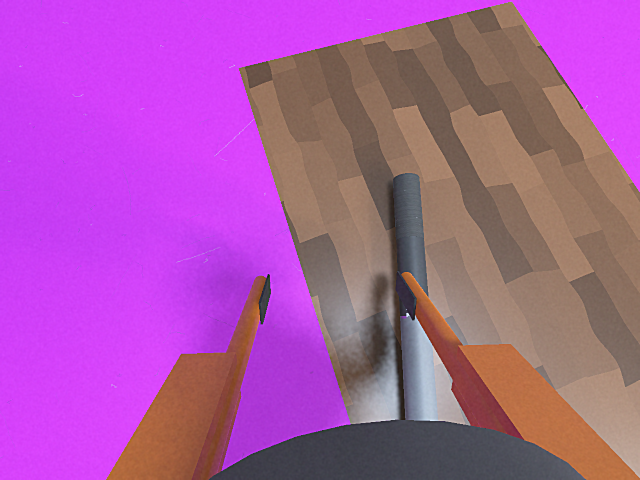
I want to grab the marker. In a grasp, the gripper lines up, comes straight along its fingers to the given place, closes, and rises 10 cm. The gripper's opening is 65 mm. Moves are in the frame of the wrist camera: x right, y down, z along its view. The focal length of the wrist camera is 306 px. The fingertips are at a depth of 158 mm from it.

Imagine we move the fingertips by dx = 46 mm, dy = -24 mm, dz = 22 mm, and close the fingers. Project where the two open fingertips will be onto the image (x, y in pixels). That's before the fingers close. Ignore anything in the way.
(354, 237) and (464, 235)

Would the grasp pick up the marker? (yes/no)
yes

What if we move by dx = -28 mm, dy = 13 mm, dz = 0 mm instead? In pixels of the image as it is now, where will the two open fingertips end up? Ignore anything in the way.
(216, 308) and (342, 305)

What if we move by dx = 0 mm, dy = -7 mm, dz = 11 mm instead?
(273, 267) and (391, 264)

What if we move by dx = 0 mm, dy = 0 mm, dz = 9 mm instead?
(273, 281) and (391, 278)

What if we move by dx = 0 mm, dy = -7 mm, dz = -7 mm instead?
(268, 270) and (399, 267)
